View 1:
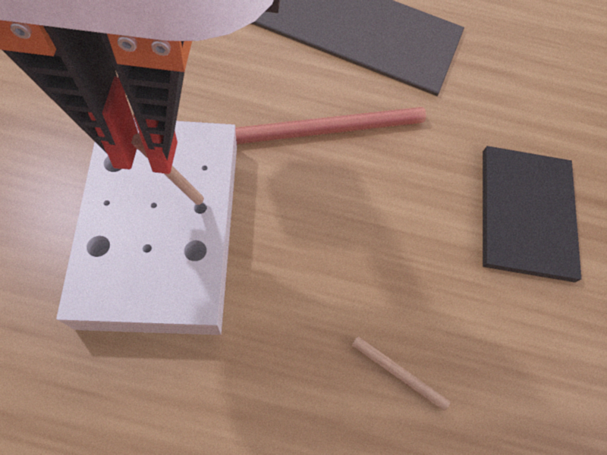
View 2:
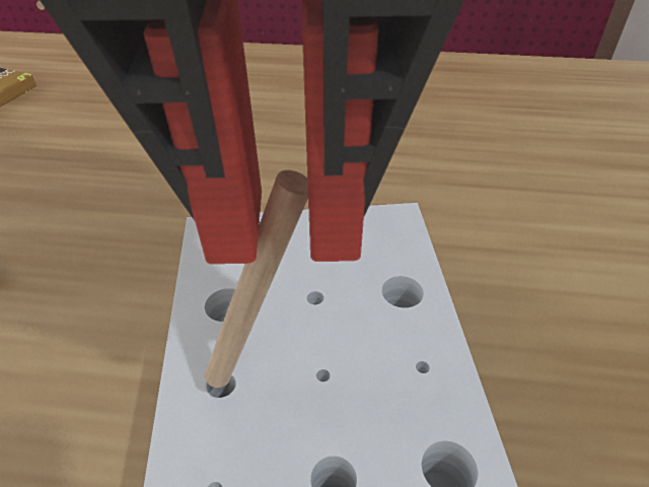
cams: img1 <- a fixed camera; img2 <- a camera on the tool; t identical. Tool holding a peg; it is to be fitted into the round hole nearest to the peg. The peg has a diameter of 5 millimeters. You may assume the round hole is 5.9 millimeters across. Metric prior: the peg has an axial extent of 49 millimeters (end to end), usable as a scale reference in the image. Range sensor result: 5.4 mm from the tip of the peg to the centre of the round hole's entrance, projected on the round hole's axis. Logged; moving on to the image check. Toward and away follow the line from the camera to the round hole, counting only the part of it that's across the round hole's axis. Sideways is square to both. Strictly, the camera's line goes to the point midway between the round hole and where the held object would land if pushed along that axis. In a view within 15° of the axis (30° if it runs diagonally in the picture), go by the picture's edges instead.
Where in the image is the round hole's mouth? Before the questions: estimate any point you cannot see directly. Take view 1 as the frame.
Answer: (200, 207)

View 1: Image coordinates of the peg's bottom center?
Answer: (198, 199)

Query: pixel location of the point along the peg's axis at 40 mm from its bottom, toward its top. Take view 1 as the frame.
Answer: (150, 152)

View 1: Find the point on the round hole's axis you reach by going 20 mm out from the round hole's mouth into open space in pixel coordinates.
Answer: (194, 187)

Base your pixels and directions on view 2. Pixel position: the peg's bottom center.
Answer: (217, 375)

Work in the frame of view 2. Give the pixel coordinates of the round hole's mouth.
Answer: (221, 384)

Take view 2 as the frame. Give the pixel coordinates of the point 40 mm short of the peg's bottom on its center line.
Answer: (274, 231)

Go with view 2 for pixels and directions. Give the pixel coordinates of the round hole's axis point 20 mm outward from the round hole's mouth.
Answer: (204, 324)

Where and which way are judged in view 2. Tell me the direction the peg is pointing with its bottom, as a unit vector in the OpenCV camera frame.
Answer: [-0.34, 0.69, 0.64]

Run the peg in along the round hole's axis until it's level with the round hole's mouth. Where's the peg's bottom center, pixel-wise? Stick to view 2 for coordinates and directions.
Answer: (221, 390)

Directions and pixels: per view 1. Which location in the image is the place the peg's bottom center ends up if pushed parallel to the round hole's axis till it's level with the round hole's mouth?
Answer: (200, 204)

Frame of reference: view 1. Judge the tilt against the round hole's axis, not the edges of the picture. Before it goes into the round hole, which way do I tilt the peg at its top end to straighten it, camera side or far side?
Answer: Camera side

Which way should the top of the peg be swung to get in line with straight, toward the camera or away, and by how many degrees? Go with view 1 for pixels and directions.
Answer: Toward the camera, 8°

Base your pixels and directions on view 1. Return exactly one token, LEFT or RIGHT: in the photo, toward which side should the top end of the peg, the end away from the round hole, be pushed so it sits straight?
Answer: RIGHT

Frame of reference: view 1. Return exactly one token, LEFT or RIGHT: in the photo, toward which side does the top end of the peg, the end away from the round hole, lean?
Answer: LEFT

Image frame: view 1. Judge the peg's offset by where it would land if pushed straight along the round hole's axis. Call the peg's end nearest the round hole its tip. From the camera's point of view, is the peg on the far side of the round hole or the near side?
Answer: The far side

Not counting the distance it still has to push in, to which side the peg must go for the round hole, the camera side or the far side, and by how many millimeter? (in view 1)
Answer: To the camera side, 1.4 mm.

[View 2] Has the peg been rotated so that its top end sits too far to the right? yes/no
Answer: yes

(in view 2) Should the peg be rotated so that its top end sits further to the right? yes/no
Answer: no
